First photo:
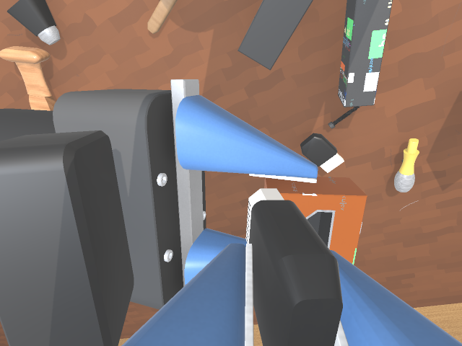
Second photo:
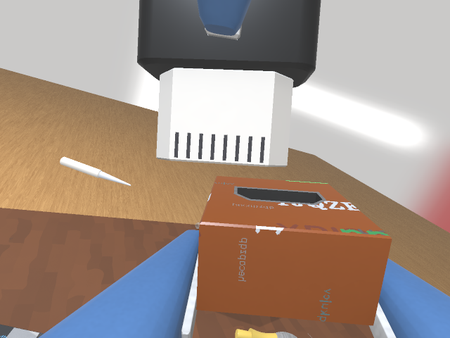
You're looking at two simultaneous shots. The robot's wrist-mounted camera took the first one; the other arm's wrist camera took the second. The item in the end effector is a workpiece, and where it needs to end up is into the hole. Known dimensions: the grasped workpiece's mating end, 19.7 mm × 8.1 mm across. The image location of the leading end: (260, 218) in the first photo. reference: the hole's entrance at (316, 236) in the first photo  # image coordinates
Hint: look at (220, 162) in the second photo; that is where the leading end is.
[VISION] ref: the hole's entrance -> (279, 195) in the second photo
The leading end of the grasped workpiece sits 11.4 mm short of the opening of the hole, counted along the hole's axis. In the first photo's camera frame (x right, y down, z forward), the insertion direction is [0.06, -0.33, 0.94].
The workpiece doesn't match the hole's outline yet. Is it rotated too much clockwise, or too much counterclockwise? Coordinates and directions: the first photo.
It's rotated too much clockwise.
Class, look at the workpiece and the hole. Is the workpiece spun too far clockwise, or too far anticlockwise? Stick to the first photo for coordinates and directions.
clockwise
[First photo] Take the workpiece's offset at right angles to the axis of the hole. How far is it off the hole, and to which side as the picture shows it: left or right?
16 mm to the left
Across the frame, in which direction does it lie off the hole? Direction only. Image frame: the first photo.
left
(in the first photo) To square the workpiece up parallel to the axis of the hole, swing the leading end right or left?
right
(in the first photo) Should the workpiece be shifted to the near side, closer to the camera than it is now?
No
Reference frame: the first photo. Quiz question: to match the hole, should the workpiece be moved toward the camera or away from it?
Away from it
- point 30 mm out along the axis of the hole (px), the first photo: (345, 303)
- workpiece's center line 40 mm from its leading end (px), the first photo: (309, 335)
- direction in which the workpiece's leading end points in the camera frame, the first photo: [-0.10, -0.33, 0.94]
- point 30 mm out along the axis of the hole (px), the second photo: (293, 61)
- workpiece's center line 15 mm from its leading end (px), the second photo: (226, 62)
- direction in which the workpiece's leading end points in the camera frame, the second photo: [-0.06, 1.00, 0.06]
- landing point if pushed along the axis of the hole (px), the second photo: (217, 231)
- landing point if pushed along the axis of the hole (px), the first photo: (258, 201)
